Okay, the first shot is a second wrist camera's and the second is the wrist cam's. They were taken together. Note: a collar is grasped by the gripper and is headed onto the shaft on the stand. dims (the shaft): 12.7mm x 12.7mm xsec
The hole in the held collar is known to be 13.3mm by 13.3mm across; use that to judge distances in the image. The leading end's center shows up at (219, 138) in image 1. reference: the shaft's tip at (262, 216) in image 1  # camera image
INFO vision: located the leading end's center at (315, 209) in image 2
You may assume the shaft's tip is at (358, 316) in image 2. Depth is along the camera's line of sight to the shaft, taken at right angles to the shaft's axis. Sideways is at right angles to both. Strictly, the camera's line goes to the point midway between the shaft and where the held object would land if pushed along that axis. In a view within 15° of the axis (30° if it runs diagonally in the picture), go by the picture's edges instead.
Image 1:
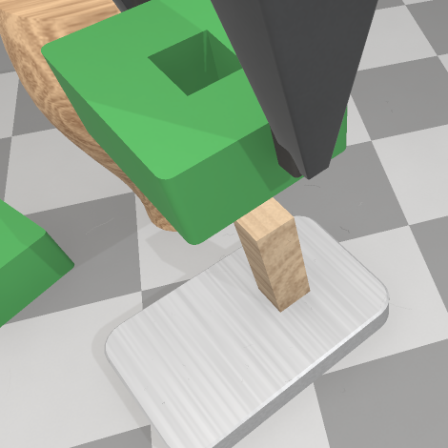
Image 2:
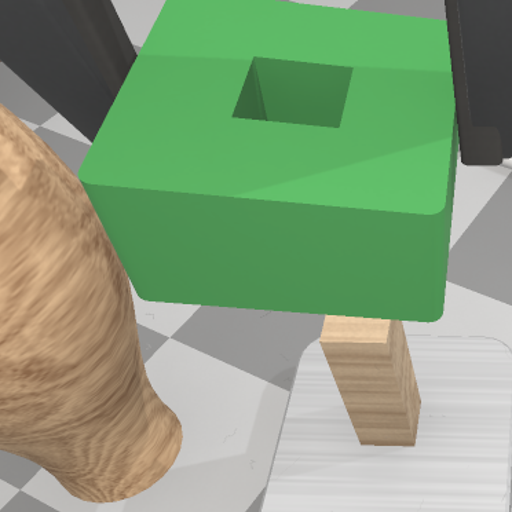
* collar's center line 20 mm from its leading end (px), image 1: (197, 62)
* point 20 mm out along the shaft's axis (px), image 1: (246, 162)
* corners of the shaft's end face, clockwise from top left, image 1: (230, 214), (267, 192), (294, 217), (256, 241)
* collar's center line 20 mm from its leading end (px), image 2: (295, 92)
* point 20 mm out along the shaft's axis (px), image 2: (334, 240)
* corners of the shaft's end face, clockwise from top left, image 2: (331, 291), (395, 292), (386, 343), (319, 341)
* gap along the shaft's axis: 31 mm
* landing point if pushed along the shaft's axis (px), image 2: (357, 336)
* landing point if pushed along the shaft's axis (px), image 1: (249, 226)
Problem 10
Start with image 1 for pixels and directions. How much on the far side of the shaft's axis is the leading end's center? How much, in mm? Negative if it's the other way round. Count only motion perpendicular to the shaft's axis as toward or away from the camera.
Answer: -2
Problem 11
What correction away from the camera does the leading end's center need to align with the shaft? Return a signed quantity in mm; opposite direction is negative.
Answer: 2
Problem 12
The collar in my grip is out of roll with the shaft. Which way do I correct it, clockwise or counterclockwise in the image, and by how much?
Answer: Clockwise, by 1.6°.
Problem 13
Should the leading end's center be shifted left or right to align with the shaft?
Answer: right
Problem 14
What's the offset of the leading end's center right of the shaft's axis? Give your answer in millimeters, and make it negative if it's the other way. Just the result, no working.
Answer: -4
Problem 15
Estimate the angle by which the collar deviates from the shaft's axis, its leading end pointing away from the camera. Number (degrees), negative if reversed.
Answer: 6.3
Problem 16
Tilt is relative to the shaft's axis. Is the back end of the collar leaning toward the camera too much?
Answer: Yes
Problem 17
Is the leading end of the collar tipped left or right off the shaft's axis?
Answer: left
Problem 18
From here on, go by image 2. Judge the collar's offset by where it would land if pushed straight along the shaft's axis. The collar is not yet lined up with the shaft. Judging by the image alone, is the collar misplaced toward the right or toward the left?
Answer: Toward the left
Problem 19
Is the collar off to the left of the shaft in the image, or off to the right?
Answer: It's off to the left.
